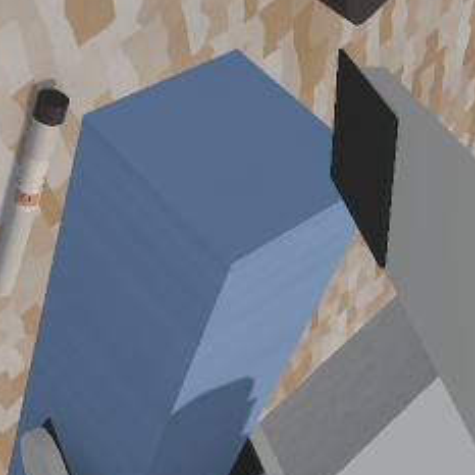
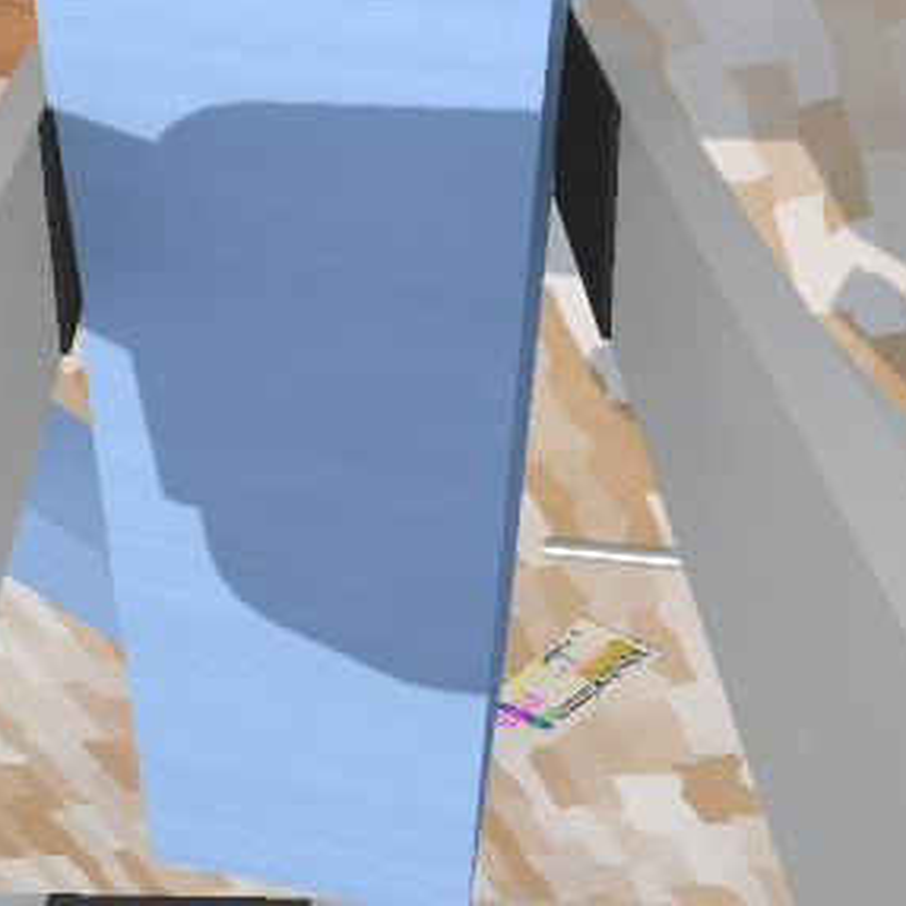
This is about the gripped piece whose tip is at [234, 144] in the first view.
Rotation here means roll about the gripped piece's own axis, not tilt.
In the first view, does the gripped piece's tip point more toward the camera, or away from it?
Toward

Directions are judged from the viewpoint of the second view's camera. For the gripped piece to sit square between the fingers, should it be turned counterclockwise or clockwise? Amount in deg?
13.0 degrees counterclockwise

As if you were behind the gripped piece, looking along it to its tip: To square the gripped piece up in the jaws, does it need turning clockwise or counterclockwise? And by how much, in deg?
13.0 degrees counterclockwise

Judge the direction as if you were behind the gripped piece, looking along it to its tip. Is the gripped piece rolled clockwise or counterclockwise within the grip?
Clockwise

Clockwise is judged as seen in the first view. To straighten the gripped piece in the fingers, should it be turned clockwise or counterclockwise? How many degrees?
13.0 degrees clockwise
